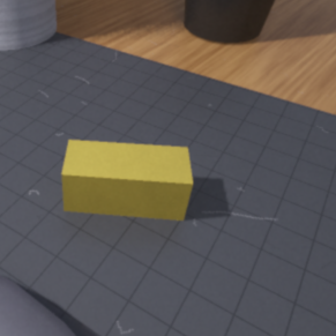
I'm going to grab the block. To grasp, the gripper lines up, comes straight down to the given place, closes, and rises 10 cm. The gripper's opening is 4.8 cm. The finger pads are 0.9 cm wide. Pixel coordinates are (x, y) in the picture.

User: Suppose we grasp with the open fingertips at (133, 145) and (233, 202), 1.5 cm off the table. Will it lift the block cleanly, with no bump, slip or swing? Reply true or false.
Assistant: false
